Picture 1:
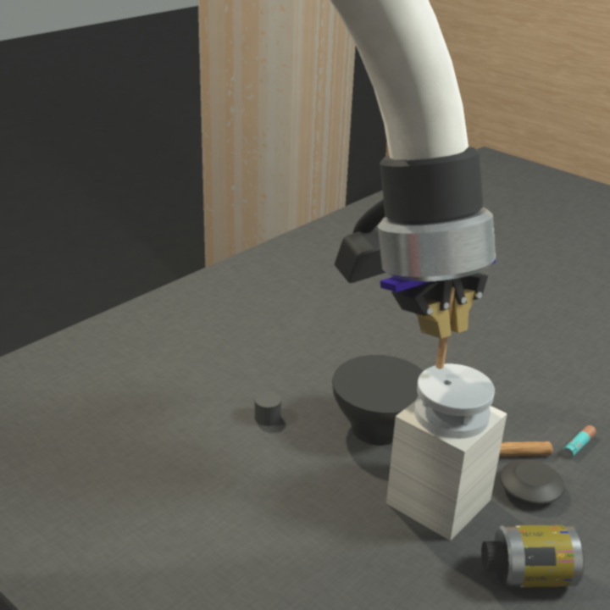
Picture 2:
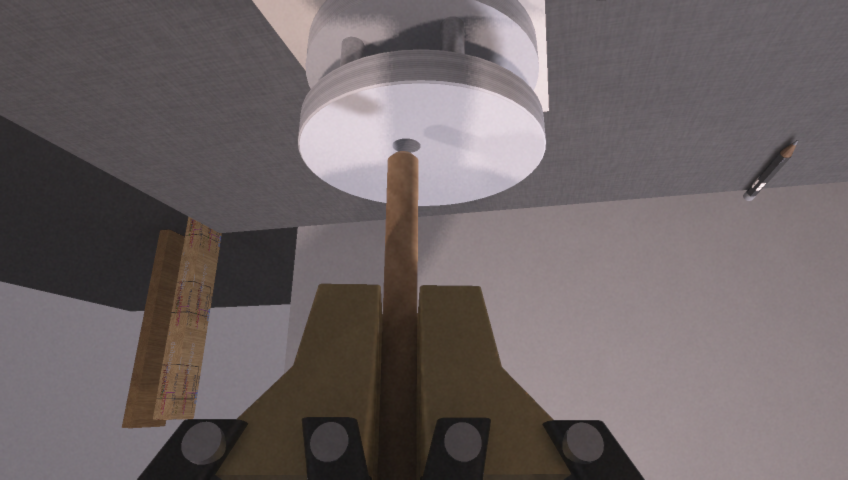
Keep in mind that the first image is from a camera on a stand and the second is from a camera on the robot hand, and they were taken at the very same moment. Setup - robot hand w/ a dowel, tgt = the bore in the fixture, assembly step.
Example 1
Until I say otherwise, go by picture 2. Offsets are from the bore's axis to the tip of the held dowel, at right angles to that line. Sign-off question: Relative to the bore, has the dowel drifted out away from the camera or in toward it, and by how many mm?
In toward the camera, 10 mm
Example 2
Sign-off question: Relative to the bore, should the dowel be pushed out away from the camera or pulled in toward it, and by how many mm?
Out away from the camera, 10 mm
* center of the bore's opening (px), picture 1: [447, 382]
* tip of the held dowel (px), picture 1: [439, 367]
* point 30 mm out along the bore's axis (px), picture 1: [452, 349]
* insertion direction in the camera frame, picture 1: [-0.04, 0.86, 0.51]
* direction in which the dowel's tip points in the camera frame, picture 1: [-0.04, 0.86, 0.51]
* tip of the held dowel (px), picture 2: [403, 156]
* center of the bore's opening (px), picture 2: [406, 145]
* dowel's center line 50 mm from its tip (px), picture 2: [397, 426]
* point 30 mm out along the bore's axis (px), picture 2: [404, 276]
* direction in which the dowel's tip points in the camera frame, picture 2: [0.00, -0.95, 0.33]
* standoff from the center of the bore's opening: 8 mm
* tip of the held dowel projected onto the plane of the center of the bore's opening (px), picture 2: [403, 121]
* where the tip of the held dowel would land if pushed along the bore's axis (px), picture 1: [438, 376]
